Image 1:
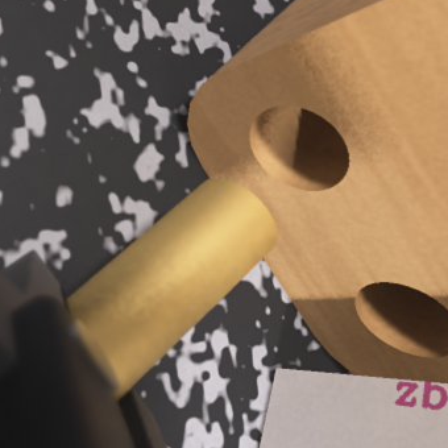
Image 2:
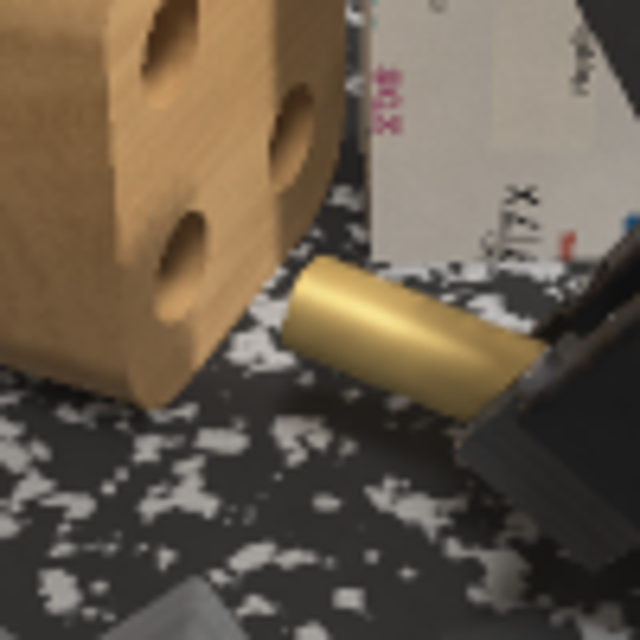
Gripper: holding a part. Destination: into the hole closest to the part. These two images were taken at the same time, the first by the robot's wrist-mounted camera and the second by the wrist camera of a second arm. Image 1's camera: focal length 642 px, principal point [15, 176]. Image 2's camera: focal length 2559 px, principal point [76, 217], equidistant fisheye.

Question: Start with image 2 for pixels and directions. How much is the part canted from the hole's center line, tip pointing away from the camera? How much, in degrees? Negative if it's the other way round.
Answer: -3

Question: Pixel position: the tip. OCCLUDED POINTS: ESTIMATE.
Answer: [305, 302]

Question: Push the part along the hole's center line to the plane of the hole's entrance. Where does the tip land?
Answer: [181, 268]

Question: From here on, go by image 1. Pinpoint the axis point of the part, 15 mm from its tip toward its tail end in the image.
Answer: [151, 293]

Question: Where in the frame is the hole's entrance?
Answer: [296, 149]

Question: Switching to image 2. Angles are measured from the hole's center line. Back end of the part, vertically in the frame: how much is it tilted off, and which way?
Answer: 7°, down

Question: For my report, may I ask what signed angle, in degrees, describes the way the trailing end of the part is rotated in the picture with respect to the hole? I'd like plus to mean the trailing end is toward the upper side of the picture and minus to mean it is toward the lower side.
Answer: -7°

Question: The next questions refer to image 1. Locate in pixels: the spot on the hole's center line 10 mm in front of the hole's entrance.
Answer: [258, 193]

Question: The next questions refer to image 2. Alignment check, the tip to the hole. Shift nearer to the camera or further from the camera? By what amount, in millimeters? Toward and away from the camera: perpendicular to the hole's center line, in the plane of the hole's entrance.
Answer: 0.2 mm further

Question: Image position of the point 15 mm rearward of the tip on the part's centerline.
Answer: [429, 352]

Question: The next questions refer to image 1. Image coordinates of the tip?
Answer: [236, 216]

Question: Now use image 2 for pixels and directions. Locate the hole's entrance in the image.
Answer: [182, 267]

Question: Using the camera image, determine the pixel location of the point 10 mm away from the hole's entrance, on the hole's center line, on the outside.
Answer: [263, 289]

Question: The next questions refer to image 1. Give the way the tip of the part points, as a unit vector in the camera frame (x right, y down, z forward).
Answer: [0.75, -0.54, 0.37]

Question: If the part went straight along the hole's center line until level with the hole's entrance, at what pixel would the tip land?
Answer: [295, 147]

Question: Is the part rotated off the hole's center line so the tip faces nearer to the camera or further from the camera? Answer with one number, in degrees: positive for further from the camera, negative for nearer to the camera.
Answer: -5

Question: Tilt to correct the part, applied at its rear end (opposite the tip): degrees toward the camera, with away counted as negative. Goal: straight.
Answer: 5°

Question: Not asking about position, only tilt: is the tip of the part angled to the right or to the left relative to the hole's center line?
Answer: Right

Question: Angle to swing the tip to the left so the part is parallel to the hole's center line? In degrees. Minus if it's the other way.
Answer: 5
